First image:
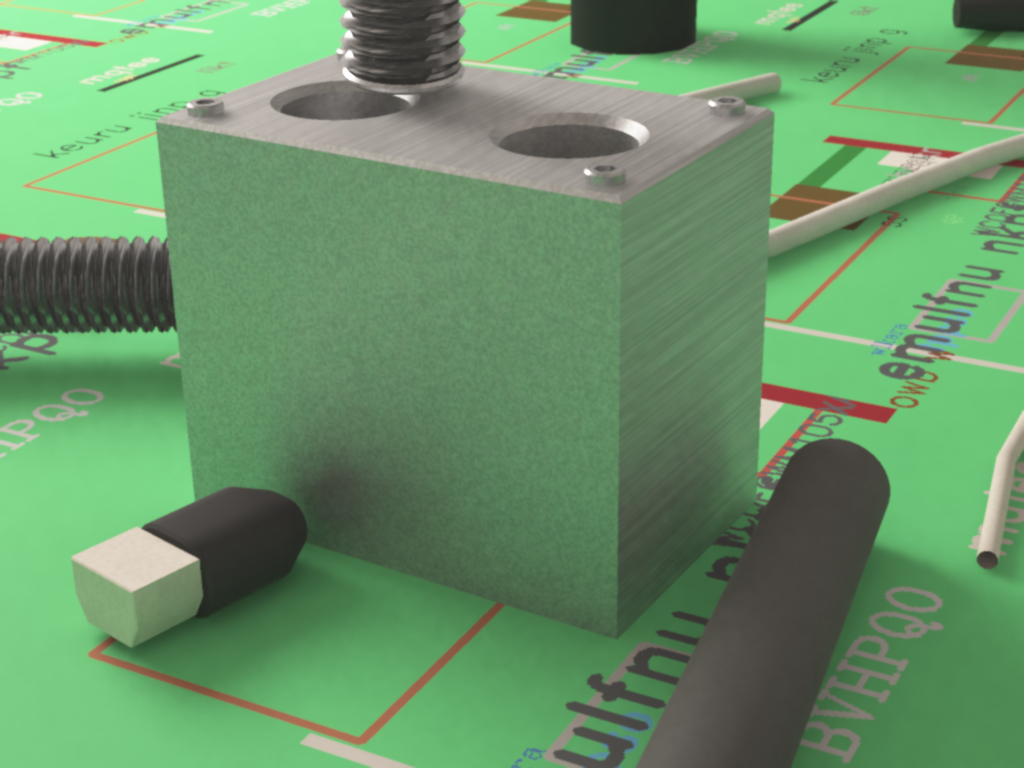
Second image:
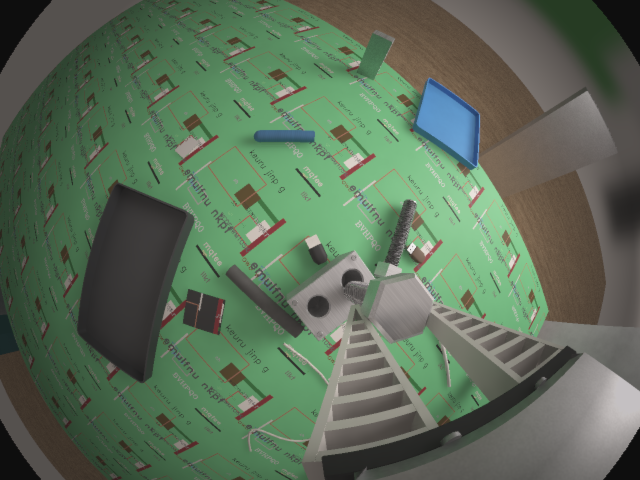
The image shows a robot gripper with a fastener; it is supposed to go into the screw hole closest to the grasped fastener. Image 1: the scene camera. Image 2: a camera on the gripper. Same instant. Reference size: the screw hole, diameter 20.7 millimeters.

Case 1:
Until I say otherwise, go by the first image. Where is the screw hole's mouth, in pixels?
(345, 99)

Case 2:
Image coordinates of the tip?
(403, 76)

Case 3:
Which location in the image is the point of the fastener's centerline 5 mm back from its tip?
(403, 45)

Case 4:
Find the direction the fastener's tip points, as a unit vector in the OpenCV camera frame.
[-0.02, 0.88, 0.48]

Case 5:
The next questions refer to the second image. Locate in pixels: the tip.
(353, 291)

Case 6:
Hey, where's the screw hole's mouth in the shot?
(352, 280)

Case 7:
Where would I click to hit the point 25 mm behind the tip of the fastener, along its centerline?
(359, 293)

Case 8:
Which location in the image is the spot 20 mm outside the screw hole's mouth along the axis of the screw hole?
(358, 281)

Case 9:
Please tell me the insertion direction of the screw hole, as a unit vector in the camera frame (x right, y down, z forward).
[-0.16, 0.12, 0.98]

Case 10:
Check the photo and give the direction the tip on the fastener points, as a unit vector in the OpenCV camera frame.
[-0.08, 0.11, 0.99]

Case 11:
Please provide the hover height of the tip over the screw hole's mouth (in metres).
0.003

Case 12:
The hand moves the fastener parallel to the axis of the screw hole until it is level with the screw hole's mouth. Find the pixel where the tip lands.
(352, 290)

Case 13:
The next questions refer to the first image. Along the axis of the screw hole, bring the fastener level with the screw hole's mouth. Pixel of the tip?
(404, 91)

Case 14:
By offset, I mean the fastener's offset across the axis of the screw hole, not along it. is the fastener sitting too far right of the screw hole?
yes

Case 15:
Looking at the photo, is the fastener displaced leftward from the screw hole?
No

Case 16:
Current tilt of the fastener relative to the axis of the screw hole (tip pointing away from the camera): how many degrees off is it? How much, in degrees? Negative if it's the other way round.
+4

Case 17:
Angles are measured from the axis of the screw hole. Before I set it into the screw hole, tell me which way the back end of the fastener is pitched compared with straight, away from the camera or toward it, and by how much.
Toward the camera by 4°

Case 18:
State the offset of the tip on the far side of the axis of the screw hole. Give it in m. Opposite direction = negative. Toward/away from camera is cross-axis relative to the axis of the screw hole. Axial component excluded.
+0.003

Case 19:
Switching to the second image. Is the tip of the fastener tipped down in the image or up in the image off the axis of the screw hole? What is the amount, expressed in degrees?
1° up

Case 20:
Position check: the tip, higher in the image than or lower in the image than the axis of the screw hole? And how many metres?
0.010 m lower

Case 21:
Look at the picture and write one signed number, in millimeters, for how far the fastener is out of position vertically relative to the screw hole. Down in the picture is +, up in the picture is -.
+10 mm
